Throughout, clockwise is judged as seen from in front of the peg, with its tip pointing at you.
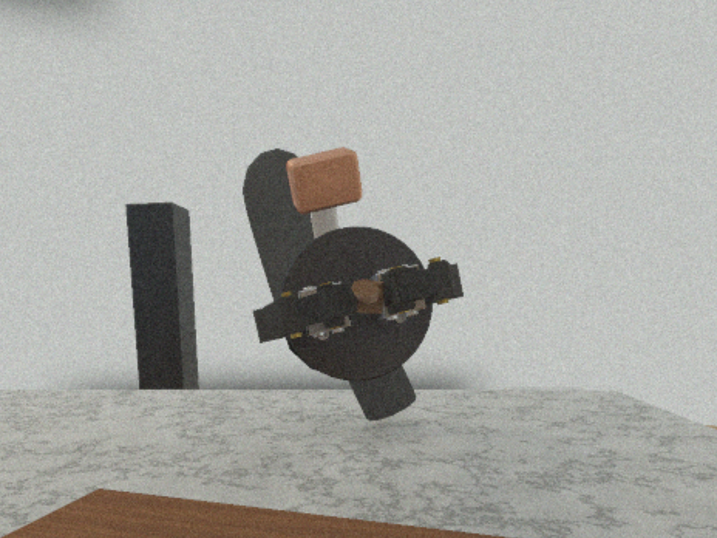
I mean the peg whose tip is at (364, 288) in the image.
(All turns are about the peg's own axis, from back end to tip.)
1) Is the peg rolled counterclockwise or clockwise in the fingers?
clockwise
